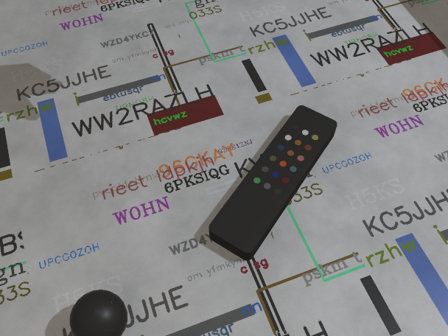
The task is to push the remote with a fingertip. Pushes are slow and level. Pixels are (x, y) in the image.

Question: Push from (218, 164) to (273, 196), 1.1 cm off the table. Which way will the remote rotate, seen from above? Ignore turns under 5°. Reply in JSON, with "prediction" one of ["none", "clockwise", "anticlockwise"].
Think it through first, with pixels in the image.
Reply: In the image, it goes mostly right.
The center of mass is at (276, 177).
The push's line passes below the center of mass.
Pushing right, below the center of mass, turns it counterclockwise.
Answer: {"prediction": "anticlockwise"}
